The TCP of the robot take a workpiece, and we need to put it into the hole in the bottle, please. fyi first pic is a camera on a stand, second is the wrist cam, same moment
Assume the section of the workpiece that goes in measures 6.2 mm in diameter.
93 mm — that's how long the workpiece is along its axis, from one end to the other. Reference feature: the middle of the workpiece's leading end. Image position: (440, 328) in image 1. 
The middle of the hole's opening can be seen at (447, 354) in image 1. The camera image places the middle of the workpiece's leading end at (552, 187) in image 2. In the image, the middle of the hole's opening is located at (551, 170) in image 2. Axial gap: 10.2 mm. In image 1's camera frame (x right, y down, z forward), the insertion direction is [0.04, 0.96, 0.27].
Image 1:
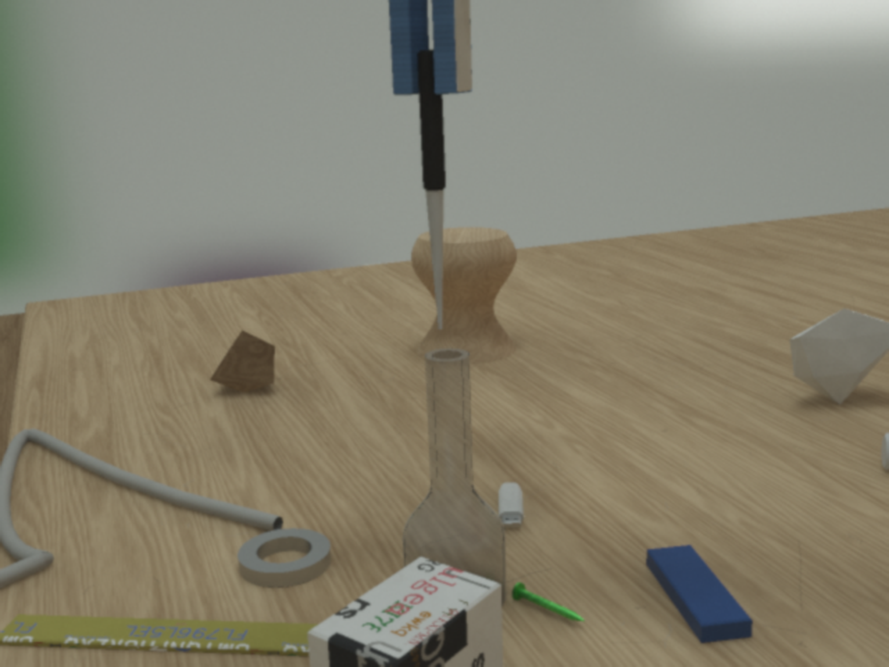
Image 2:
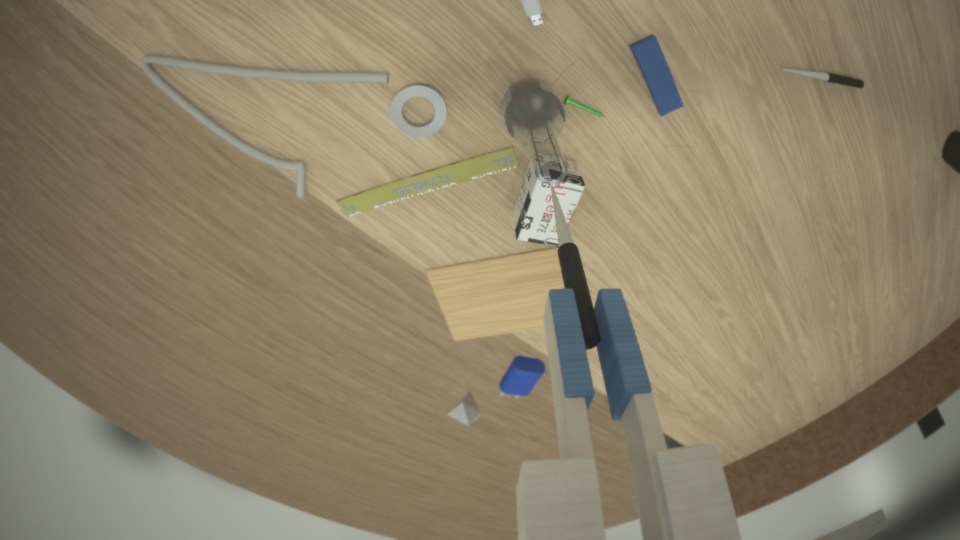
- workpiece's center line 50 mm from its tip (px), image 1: (434, 183)
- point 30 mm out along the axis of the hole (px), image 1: (443, 271)
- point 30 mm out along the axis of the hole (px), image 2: (561, 204)
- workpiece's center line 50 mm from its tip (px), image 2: (568, 253)
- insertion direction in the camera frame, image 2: [0.00, -0.66, 0.75]
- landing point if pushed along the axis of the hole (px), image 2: (549, 176)
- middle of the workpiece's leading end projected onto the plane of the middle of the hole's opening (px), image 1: (441, 357)
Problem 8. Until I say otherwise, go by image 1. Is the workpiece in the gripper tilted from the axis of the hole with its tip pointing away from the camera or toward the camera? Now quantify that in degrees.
toward, 2 degrees
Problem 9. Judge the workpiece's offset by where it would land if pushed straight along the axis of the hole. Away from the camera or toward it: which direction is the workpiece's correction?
Away from the camera.
